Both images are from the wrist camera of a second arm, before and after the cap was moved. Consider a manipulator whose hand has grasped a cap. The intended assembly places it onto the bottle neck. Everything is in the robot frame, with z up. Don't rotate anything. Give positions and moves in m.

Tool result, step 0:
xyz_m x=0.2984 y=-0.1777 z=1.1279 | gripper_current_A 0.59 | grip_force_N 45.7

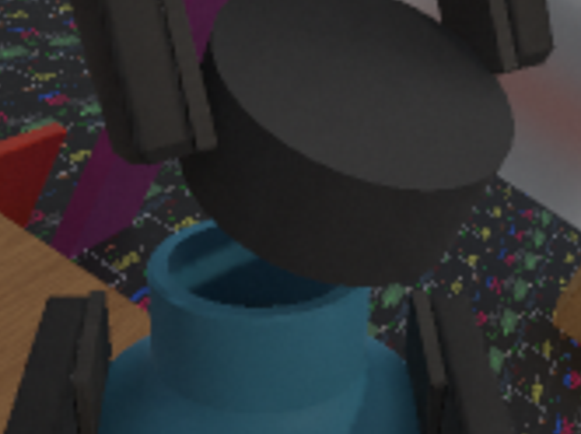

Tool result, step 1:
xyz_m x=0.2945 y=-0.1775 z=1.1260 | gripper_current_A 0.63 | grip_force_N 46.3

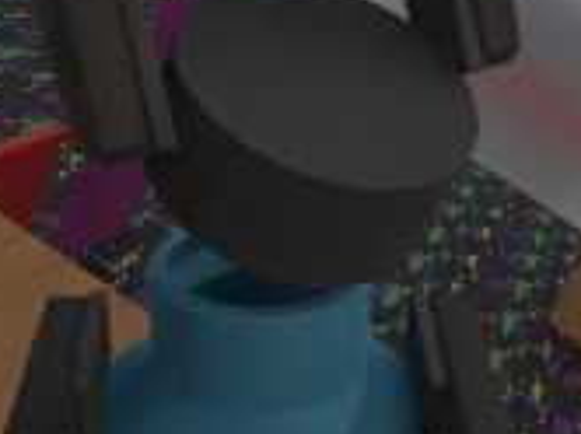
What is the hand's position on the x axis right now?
0.2945 m
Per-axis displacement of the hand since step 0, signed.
x=-0.0039 y=0.0002 z=-0.0019
